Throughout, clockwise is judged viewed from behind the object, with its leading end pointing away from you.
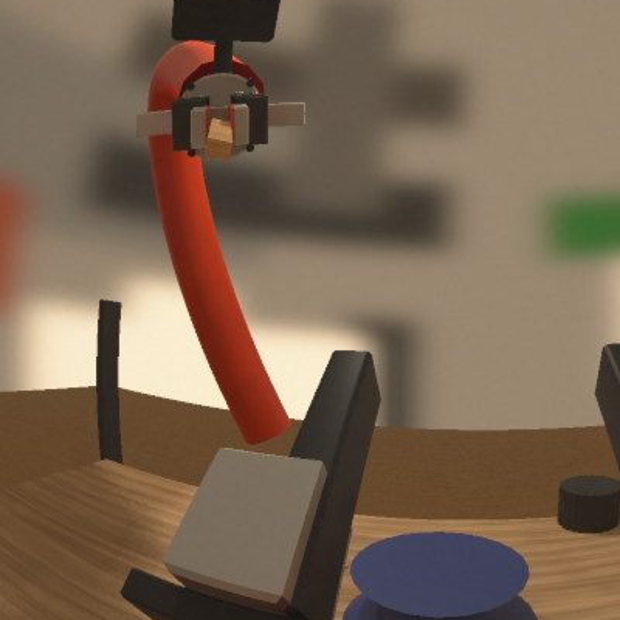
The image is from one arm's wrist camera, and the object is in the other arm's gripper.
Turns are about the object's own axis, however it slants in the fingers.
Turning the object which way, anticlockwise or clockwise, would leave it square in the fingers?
clockwise
